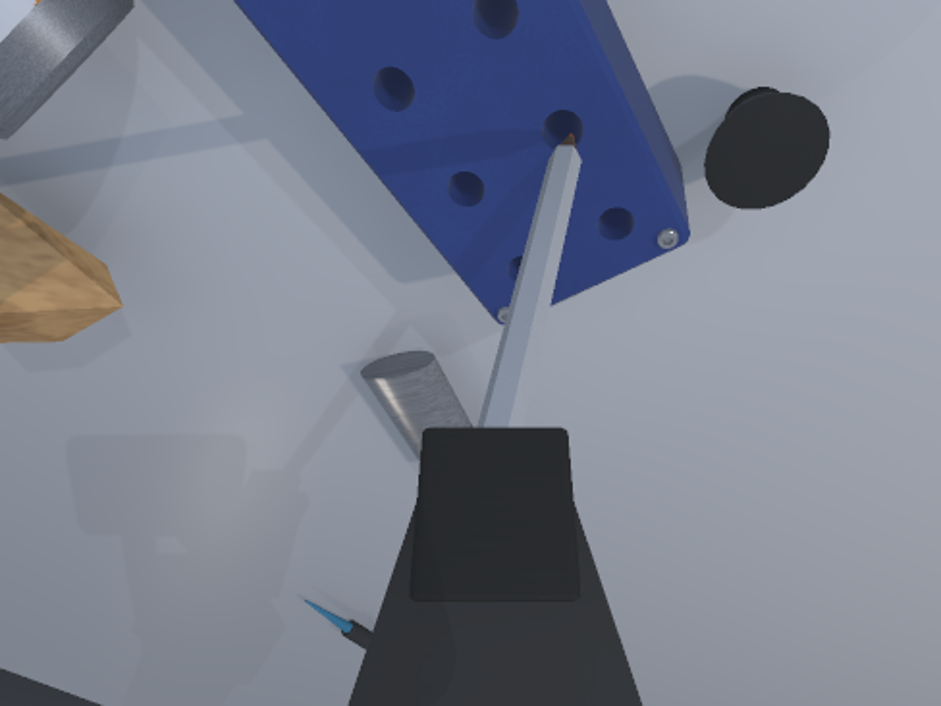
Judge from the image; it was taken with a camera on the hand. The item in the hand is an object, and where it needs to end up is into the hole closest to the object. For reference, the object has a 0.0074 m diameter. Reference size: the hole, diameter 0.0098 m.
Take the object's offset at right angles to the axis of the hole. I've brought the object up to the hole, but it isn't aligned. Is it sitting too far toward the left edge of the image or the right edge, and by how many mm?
The right edge, 2 mm
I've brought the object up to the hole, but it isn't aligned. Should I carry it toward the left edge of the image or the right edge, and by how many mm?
The left edge, 2 mm
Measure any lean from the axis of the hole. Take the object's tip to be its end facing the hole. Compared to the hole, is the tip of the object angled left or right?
Right.
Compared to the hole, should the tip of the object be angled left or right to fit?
Left.
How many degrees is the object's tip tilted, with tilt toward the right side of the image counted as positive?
6°
